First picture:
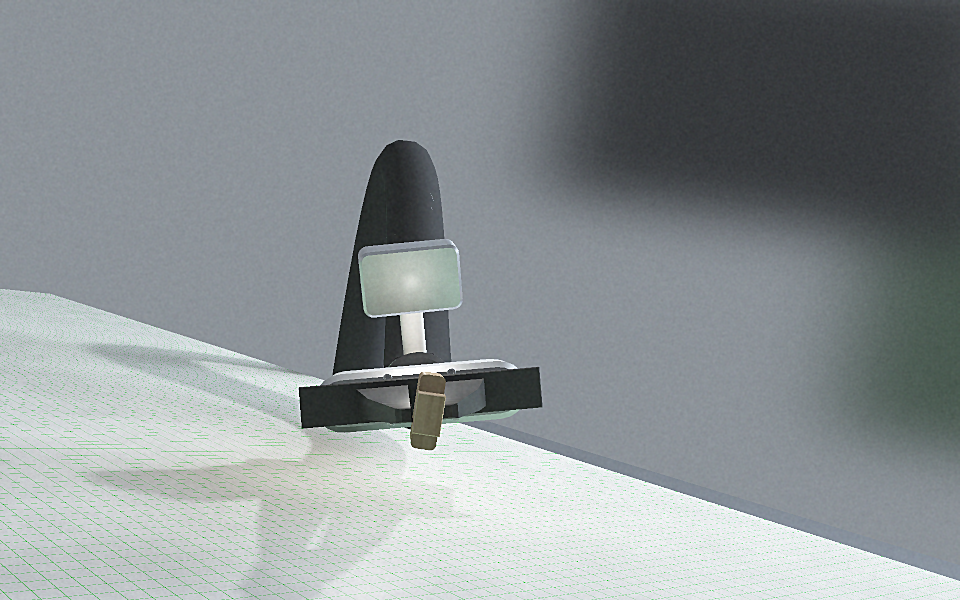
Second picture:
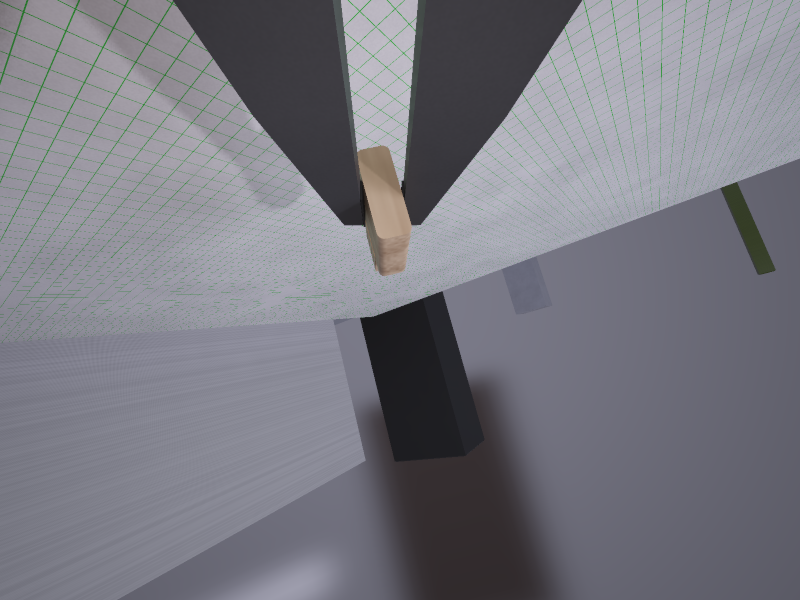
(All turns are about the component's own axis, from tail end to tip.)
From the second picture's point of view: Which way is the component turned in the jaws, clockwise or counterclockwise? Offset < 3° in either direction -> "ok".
Counterclockwise
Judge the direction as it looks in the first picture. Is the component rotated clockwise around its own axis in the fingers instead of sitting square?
Yes
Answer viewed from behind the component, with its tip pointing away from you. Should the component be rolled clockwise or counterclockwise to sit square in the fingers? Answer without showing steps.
Clockwise
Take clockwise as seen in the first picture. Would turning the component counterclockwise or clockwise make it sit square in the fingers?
Counterclockwise
